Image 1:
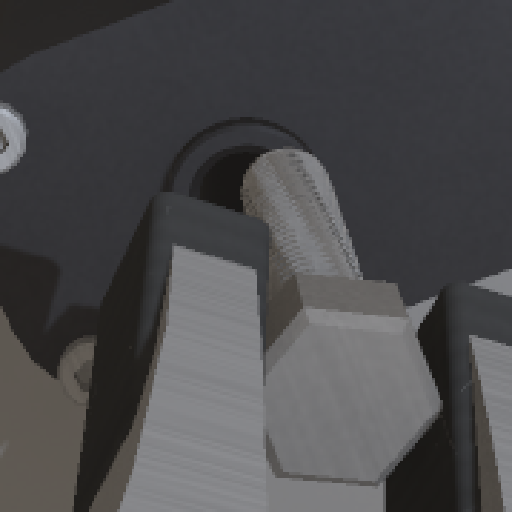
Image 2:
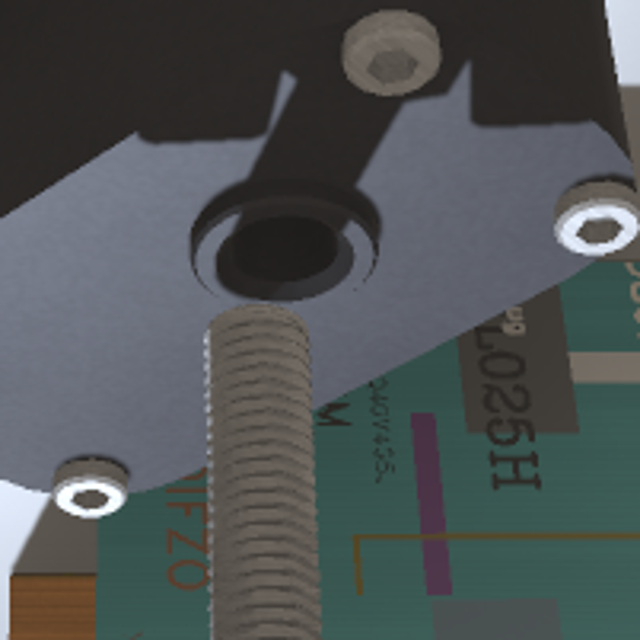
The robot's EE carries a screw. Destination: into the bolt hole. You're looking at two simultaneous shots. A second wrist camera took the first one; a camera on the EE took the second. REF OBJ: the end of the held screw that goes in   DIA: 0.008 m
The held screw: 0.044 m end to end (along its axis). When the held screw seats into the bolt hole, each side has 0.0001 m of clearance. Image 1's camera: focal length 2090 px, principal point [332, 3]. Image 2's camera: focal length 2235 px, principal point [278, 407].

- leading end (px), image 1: [285, 188]
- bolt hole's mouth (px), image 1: [246, 199]
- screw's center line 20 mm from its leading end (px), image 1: [307, 272]
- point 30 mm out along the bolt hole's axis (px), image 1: [263, 342]
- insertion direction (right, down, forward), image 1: [-0.08, -0.27, 0.96]
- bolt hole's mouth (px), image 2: [284, 260]
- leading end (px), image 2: [257, 331]
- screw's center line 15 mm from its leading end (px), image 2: [262, 507]
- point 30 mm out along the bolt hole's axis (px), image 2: [304, 616]
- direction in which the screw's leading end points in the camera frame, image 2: [-0.03, -0.85, 0.53]
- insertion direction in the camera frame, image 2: [-0.04, -0.83, 0.56]
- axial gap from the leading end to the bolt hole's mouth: 3.9 mm
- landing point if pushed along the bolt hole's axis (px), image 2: [255, 289]
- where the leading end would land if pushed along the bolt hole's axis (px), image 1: [282, 173]

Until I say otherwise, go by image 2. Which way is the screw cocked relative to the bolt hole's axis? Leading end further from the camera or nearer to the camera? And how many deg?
2° nearer

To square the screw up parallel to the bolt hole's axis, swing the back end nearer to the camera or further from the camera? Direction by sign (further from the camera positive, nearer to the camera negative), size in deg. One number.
-2

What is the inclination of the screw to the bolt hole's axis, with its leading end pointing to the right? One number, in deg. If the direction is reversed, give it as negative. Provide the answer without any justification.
1

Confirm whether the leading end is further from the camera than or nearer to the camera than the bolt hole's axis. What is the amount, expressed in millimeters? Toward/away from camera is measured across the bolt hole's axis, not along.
3.4 mm further

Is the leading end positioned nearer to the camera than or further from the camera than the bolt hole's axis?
further

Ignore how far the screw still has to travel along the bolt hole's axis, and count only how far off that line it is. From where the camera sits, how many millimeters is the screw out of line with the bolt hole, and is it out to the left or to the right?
2.3 mm, to the left

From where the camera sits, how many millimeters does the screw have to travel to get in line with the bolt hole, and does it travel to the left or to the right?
2.3 mm, to the right
